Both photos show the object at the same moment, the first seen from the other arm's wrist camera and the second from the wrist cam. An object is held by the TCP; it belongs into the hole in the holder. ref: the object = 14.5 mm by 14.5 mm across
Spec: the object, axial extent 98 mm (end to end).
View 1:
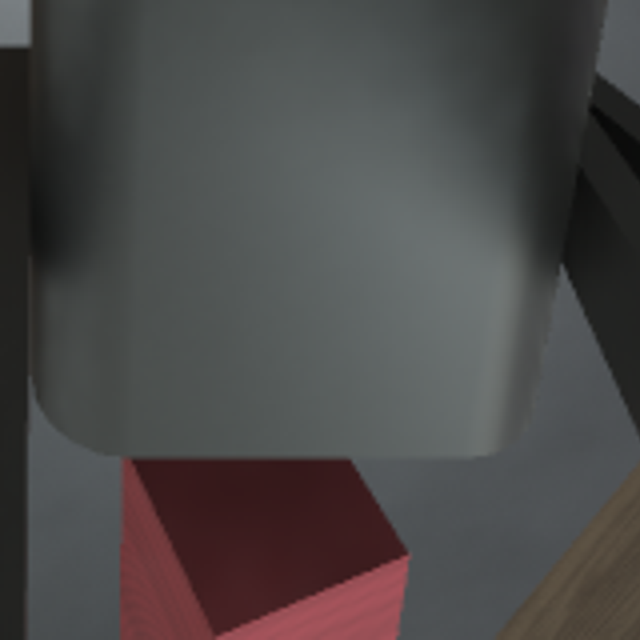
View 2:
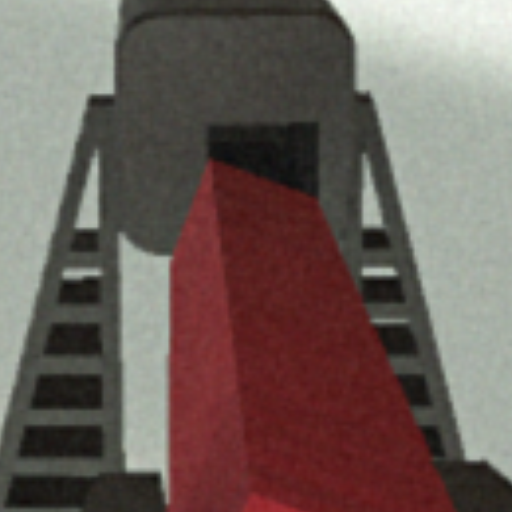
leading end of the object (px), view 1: [260, 496]
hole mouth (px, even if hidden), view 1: [212, 320]
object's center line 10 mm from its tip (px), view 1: [253, 584]
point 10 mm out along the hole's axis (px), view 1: [206, 427]
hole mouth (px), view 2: [263, 176]
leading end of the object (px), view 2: [243, 231]
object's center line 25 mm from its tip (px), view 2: [254, 288]
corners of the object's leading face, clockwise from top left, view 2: [209, 159], [317, 198], [276, 302], [169, 263]
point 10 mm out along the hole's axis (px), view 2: [269, 199]
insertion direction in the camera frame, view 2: [0.05, -0.22, 0.97]
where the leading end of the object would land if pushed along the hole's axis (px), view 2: [236, 201]
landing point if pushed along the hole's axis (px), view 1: [271, 360]
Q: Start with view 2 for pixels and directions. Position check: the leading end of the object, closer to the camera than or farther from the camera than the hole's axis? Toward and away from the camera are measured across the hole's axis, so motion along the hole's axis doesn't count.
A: farther
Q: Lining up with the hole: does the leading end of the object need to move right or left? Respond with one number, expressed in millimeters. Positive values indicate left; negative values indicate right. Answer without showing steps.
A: -4
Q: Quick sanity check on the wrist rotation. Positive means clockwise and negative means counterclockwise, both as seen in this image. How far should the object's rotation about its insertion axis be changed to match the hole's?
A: -21.0°
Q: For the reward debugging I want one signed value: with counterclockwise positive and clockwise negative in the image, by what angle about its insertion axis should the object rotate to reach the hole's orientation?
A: 21.0°
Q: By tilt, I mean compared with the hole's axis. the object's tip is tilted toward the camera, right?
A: no
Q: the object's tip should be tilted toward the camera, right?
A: yes
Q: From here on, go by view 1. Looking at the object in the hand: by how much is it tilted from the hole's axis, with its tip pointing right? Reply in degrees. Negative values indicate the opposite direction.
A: -0.2
